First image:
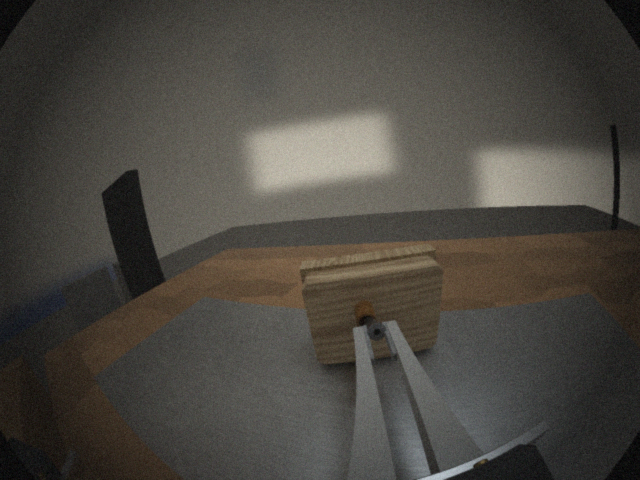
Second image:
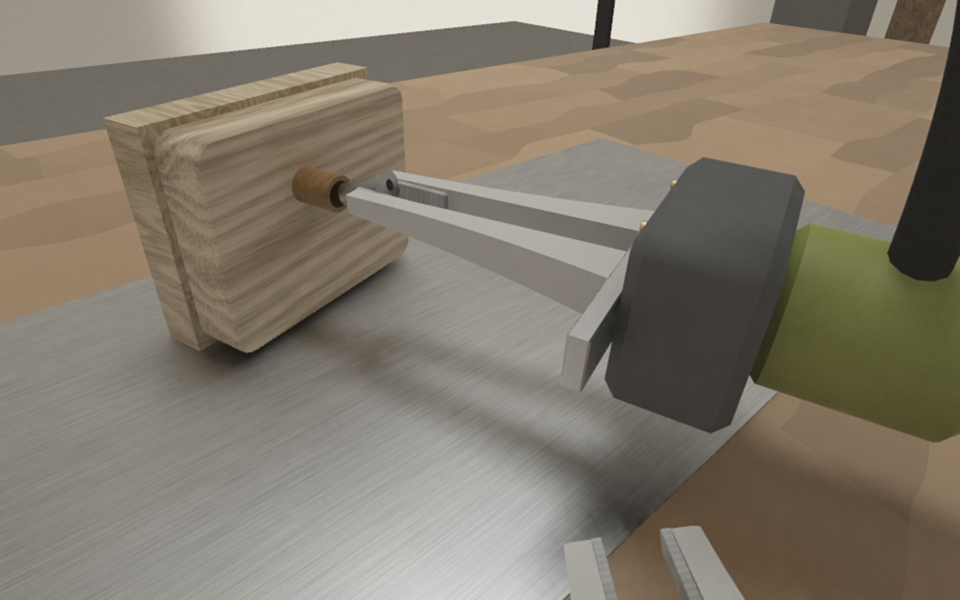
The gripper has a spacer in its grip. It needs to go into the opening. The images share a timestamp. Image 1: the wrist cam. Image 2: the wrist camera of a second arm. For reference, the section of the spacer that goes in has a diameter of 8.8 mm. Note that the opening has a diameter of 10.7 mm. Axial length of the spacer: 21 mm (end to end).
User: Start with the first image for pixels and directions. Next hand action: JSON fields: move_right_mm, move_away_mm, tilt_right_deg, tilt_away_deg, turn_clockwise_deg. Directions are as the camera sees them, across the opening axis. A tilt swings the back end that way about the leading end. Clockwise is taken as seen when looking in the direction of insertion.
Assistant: {"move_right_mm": -1.8, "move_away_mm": -0.5, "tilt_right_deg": -10, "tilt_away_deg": 19, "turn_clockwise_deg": 0}
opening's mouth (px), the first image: [366, 321]
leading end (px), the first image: [369, 323]
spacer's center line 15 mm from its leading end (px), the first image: [374, 329]
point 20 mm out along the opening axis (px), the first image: [370, 339]
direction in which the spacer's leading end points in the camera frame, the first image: [-0.02, 0.09, 1.00]
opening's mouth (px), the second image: [339, 194]
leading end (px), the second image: [346, 194]
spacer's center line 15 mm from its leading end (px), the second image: [377, 187]
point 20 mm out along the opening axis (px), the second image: [380, 205]
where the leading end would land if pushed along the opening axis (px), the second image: [342, 193]
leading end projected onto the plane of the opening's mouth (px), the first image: [369, 321]

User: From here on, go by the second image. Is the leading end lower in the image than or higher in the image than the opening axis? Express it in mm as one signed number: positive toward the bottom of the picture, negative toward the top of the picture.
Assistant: -1
